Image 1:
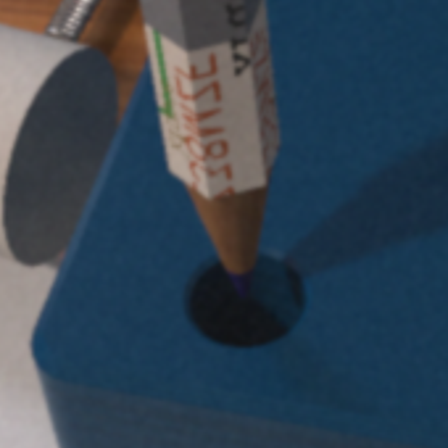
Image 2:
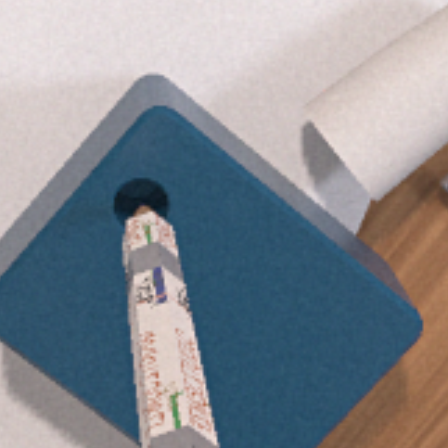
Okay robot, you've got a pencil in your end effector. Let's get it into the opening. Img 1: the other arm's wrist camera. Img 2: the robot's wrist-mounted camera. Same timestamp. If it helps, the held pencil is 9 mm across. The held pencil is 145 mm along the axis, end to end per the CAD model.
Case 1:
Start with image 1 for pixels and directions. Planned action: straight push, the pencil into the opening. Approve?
Yes. It's lined up and straight, so guide it straight in.
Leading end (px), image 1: (244, 293)
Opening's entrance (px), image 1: (247, 296)
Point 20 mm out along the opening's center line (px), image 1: (225, 139)
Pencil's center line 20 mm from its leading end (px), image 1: (222, 135)
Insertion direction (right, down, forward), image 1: [0.05, 0.62, 0.78]
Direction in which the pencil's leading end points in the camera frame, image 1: [0.05, 0.63, 0.78]
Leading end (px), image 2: (143, 206)
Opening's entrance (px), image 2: (141, 206)
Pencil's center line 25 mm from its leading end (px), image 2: (149, 250)
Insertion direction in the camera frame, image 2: [-0.06, -0.29, 0.96]
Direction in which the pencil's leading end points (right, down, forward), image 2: [-0.06, -0.29, 0.96]
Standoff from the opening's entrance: 0.2 mm
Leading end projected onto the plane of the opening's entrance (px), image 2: (143, 206)
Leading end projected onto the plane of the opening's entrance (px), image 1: (244, 294)
